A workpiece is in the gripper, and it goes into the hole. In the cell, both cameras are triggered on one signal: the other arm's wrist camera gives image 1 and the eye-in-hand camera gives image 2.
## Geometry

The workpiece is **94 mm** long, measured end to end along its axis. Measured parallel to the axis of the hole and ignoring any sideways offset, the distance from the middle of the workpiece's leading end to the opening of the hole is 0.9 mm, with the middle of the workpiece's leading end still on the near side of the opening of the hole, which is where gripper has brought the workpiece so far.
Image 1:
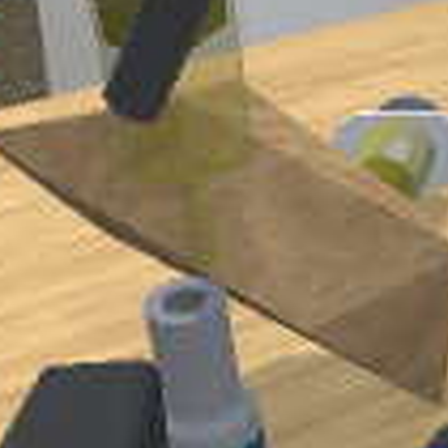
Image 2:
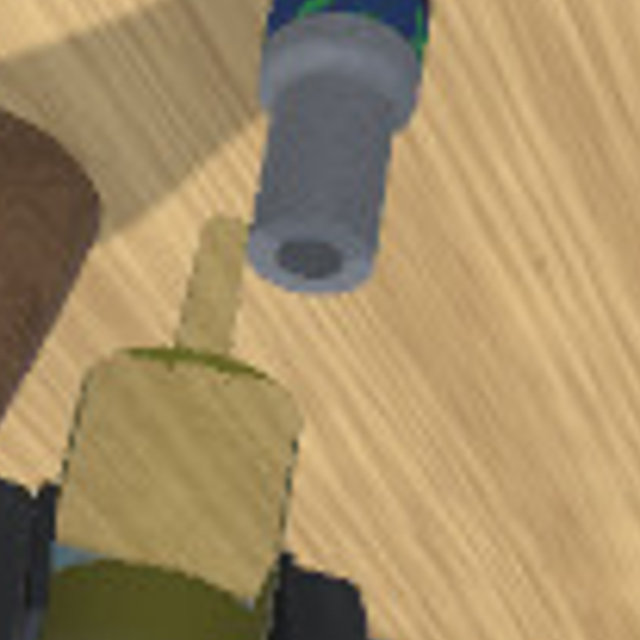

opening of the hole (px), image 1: [184, 300]
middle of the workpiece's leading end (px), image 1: [207, 263]
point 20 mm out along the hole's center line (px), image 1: [161, 187]
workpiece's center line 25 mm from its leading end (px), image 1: [182, 121]
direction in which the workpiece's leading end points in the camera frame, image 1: [0.15, 0.80, 0.58]
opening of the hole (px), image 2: [310, 258]
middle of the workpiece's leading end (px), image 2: [226, 227]
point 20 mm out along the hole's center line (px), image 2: [282, 433]
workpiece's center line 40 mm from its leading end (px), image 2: [151, 605]
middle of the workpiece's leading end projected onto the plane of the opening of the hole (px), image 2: [228, 220]
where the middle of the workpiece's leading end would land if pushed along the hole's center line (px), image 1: [208, 268]

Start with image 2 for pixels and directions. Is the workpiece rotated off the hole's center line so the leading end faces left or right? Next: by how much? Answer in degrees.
0 degrees

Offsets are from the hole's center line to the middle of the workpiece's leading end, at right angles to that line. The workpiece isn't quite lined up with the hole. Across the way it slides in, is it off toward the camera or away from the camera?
toward

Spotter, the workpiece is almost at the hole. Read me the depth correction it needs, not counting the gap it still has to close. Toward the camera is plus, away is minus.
-4.0 mm

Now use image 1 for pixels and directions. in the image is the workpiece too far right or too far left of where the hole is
too far right
